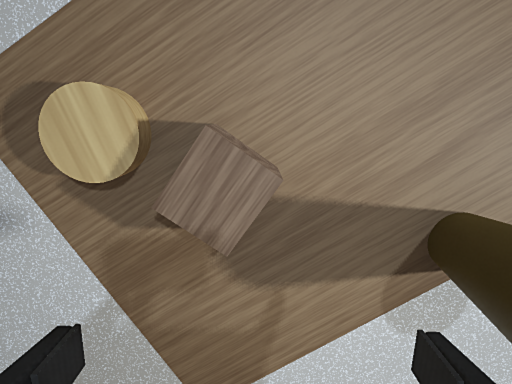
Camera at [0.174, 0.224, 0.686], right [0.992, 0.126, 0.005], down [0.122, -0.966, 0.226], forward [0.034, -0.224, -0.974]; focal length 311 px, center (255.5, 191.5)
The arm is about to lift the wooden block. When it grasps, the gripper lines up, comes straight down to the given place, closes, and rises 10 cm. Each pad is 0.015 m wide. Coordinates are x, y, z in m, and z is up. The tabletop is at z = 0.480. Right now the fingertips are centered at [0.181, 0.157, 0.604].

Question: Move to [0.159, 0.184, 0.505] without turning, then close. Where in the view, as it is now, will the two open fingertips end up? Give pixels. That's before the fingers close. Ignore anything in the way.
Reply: [136, 184] and [305, 187]

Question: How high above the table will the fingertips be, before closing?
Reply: 0.025 m

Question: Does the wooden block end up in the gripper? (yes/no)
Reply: yes
